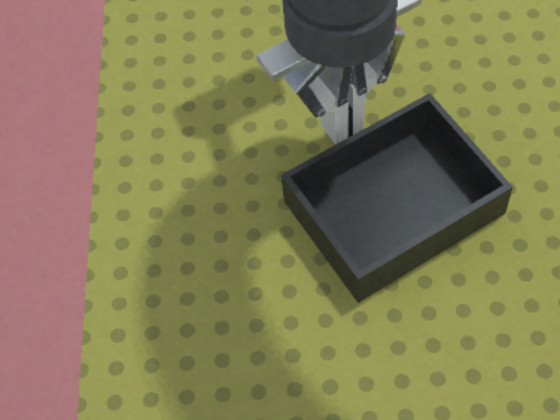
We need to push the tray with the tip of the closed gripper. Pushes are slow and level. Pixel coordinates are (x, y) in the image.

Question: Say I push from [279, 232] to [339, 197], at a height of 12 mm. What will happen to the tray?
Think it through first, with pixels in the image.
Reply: In the image, it goes mostly right.
The center of mass is at [394, 198].
The push's line passes above the center of mass.
Pushing right, above the center of mass, turns it clockwise.
Answer: It slides, and turns clockwise by about 5° (seen from above).
